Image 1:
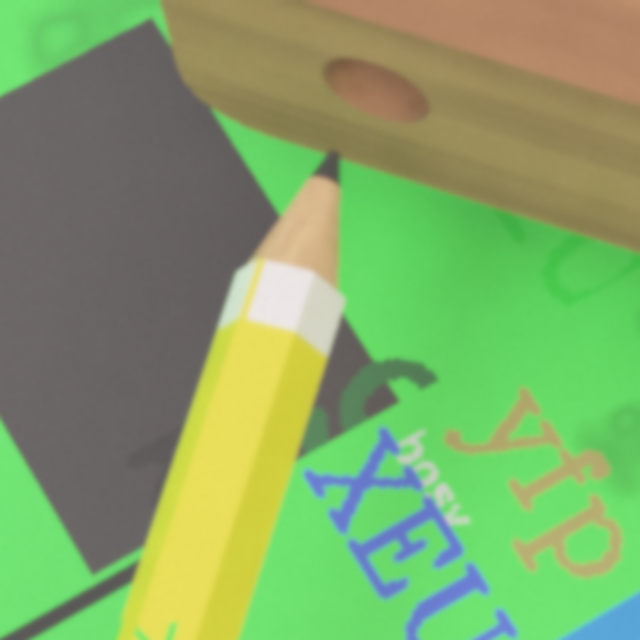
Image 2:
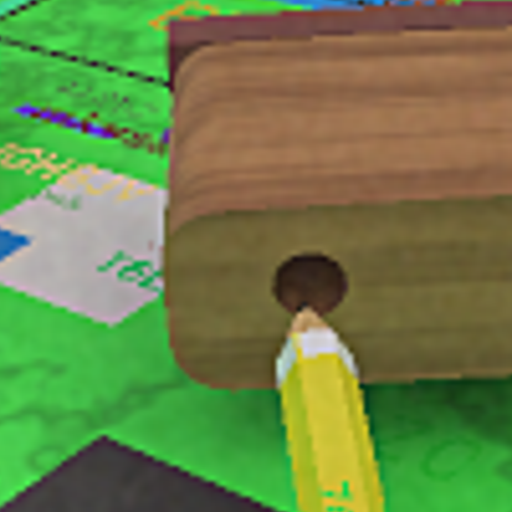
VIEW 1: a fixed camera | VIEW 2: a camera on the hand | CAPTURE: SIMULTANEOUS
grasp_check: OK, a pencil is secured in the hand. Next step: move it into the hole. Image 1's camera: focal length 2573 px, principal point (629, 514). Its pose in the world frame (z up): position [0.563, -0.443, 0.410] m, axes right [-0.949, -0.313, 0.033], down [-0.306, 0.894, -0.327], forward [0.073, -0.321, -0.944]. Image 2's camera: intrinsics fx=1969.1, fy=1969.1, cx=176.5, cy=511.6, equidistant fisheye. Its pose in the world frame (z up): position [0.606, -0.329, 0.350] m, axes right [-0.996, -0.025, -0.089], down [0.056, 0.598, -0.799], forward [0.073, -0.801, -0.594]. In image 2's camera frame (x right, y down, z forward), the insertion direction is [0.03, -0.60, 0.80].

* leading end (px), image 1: (334, 152)
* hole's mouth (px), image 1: (376, 90)
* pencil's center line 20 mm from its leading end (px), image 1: (256, 391)
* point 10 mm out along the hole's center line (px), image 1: (330, 202)
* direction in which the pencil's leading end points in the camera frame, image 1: [0.25, -0.92, 0.32]
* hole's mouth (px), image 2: (310, 285)
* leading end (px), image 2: (303, 306)
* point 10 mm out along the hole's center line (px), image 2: (312, 330)
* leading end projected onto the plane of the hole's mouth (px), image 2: (302, 277)
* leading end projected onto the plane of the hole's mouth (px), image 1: (364, 80)
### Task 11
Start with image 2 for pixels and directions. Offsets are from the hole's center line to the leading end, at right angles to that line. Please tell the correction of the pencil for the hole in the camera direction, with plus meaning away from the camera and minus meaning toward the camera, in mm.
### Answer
+1 mm
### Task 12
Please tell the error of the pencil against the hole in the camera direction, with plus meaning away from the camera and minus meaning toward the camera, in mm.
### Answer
-1 mm
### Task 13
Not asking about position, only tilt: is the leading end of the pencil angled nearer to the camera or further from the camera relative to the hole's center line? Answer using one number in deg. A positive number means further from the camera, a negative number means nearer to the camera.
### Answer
0
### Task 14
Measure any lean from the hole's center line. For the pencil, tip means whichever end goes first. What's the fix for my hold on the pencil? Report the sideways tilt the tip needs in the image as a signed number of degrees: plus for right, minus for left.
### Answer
4°
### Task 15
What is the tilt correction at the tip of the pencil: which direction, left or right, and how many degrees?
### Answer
Right, 4°
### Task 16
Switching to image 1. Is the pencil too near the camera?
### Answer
Yes
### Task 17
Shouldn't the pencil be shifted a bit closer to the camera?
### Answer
No
